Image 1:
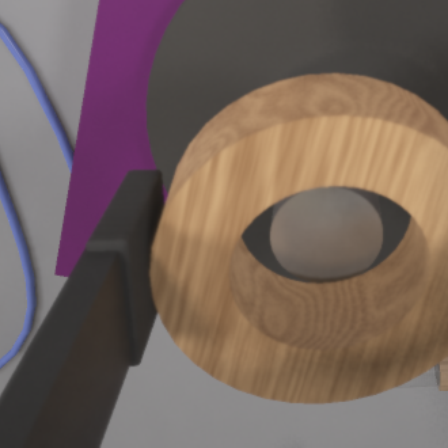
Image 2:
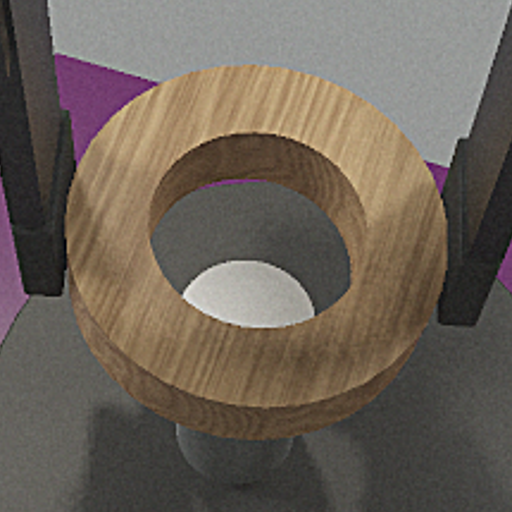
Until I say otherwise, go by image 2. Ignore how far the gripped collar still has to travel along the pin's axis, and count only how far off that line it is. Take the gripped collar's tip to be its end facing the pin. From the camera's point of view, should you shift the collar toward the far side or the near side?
The near side
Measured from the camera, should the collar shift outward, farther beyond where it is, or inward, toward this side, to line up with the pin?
Inward
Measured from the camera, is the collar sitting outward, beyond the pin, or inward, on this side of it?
Outward
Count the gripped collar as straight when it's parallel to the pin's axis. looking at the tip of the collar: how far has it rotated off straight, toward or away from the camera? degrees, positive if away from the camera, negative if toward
+2.5°
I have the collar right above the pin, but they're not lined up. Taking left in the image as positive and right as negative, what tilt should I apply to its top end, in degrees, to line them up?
3.2°
